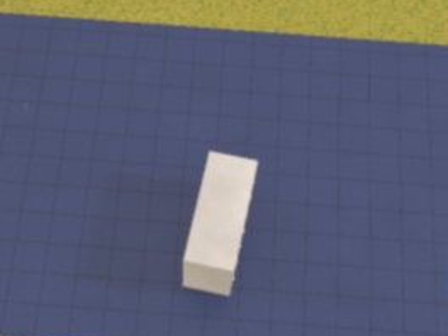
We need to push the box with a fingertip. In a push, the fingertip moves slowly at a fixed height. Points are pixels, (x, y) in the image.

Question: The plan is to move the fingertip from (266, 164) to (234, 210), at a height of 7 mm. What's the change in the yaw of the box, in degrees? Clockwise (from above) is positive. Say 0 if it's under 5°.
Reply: 0
